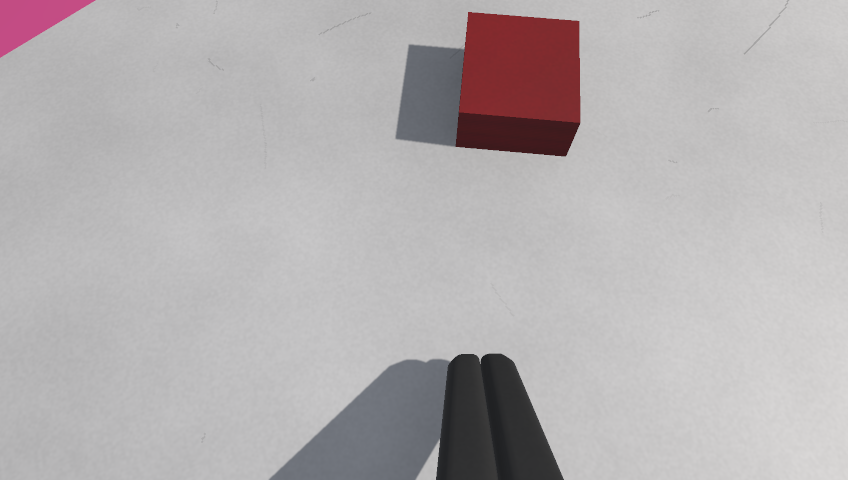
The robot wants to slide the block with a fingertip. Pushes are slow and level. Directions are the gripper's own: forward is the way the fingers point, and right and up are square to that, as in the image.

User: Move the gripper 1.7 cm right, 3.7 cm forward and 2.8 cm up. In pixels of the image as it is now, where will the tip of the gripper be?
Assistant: (551, 124)

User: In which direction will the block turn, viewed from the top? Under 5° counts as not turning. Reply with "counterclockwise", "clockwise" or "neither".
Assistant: counterclockwise

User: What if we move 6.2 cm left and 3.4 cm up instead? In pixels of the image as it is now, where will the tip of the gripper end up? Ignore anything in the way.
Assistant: (15, 172)
